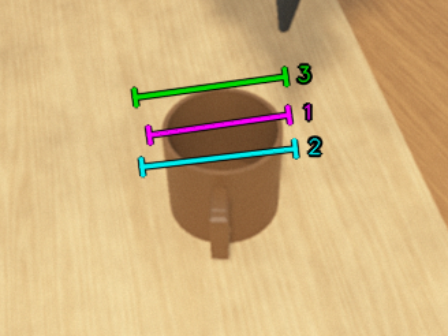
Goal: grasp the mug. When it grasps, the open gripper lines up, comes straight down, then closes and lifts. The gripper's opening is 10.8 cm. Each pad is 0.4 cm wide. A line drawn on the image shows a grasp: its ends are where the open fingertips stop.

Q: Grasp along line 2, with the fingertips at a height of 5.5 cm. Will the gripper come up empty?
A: No
